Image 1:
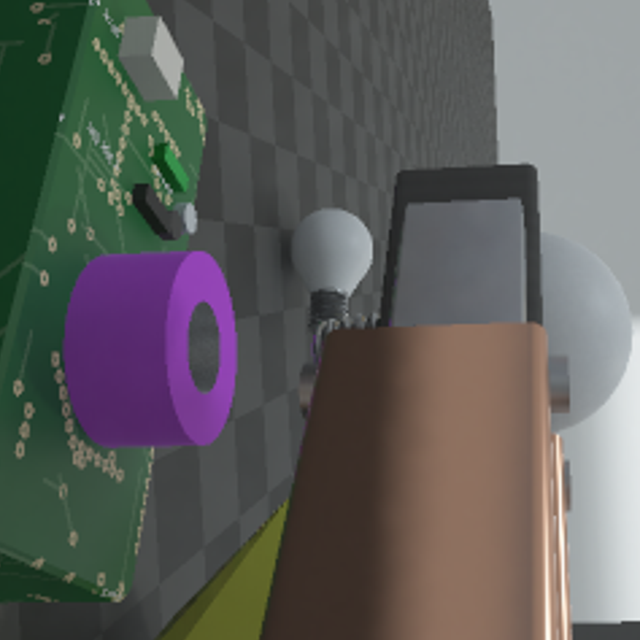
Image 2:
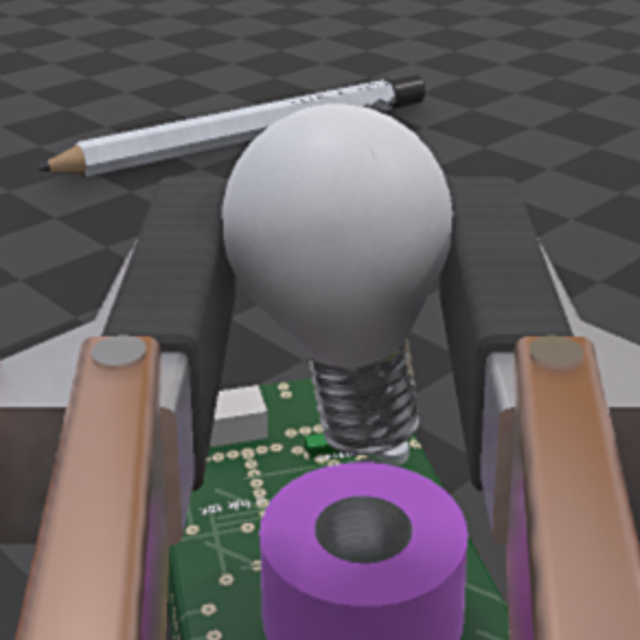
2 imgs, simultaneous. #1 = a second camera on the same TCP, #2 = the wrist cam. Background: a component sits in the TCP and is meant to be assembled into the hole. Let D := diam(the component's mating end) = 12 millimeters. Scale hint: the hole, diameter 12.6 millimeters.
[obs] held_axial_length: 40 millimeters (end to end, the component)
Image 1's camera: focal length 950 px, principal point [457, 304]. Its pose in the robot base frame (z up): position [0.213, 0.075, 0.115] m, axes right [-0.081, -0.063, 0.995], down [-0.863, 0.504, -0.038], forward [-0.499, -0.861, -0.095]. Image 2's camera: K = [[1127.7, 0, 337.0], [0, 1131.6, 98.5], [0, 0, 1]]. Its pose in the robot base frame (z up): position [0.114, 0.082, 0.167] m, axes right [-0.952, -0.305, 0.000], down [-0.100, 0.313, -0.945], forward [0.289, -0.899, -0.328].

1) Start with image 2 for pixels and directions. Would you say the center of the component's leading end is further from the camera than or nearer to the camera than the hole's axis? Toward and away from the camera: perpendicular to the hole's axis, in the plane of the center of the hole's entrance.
Nearer
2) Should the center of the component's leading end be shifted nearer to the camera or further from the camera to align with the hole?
Further
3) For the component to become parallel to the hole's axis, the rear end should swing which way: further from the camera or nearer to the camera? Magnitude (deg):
Nearer, 1°
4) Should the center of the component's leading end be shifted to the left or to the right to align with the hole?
Left
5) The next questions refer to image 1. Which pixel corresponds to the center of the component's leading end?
[327, 364]
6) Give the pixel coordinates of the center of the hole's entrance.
[204, 347]
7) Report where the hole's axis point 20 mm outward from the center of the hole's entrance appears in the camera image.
[349, 342]
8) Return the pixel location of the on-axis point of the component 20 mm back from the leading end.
[474, 341]
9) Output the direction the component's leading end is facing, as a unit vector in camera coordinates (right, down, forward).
[-0.97, 0.16, 0.18]
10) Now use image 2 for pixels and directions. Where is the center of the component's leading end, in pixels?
[371, 427]
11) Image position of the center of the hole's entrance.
[363, 528]
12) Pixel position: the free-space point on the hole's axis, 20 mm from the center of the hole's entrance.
[364, 392]
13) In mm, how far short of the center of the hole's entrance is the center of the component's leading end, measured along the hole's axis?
17.2 mm
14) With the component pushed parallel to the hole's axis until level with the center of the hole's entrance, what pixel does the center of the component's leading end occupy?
[369, 545]
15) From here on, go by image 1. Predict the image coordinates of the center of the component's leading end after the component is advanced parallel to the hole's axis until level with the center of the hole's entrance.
[201, 368]
